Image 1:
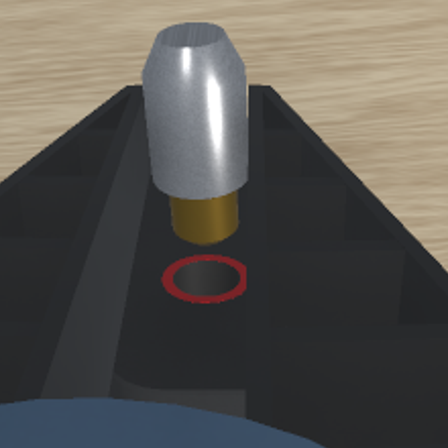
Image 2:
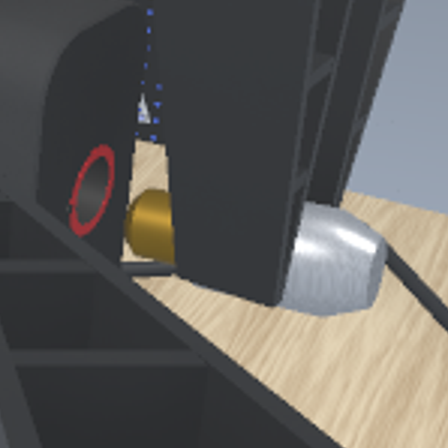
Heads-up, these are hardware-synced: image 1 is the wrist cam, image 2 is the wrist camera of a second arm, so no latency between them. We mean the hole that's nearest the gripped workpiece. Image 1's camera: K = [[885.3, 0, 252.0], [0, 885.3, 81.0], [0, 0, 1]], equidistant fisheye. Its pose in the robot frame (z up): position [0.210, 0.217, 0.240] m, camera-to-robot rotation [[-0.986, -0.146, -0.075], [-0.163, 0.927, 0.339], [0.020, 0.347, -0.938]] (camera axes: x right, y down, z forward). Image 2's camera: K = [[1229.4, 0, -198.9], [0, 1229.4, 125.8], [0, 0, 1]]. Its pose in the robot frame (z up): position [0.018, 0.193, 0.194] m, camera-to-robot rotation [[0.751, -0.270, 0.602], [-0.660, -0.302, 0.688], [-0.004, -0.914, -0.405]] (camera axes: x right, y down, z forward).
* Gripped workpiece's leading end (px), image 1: [206, 232]
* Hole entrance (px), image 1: [206, 278]
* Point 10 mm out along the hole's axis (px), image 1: [205, 236]
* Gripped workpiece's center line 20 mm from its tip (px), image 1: [199, 146]
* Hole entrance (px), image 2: [92, 190]
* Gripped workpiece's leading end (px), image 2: [134, 219]
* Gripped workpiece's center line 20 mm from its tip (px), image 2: [240, 243]
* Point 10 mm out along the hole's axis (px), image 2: [141, 205]
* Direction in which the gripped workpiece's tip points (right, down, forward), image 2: [-0.80, -0.16, 0.58]
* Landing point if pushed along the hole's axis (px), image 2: [91, 206]
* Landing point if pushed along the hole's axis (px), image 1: [207, 269]

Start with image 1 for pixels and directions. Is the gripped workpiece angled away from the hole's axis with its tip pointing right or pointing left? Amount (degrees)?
3 deg right

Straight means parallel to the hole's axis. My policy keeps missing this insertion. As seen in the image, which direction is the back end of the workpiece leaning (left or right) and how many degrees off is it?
Left, 3 degrees

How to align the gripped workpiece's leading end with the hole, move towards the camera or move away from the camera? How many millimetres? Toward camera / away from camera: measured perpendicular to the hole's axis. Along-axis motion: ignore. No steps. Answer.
3.3 mm towards

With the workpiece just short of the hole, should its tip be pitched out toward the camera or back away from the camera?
Out toward the camera

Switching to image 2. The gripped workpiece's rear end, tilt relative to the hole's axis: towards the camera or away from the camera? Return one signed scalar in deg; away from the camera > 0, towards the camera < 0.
0
